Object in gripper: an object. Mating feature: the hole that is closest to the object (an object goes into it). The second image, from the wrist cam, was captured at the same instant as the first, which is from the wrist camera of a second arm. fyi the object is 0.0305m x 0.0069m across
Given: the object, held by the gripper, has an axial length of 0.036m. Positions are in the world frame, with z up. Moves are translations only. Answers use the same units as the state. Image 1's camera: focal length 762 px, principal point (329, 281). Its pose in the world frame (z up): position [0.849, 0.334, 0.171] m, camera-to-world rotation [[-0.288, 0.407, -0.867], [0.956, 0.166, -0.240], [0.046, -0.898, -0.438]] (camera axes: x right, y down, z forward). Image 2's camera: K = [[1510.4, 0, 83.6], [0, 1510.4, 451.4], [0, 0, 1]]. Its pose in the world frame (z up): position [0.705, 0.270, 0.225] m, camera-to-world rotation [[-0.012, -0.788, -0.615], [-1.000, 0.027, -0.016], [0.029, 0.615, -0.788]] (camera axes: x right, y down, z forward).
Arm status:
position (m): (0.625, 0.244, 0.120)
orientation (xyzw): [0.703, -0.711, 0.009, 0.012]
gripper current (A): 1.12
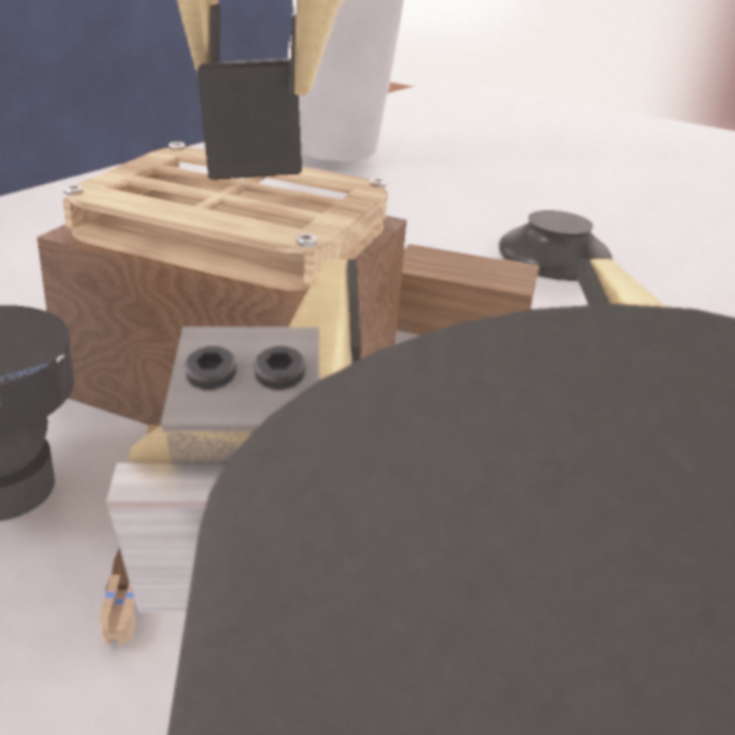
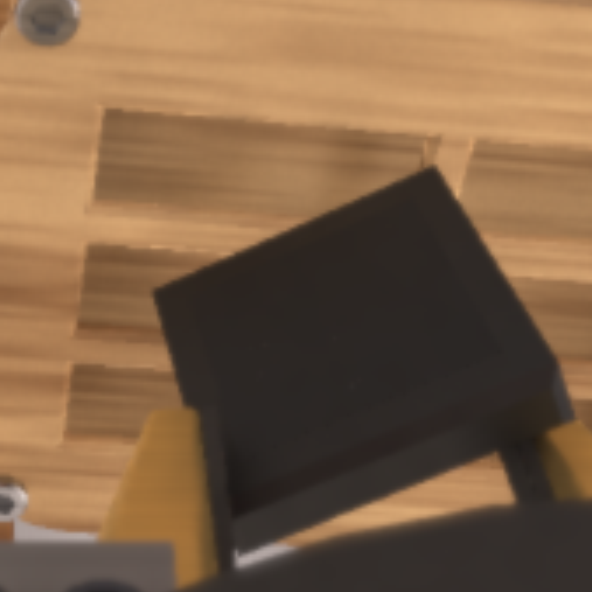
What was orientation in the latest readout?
[0.703, -0.711, 0.009, 0.012]
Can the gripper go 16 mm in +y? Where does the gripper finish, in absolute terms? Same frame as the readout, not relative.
(0.625, 0.260, 0.120)
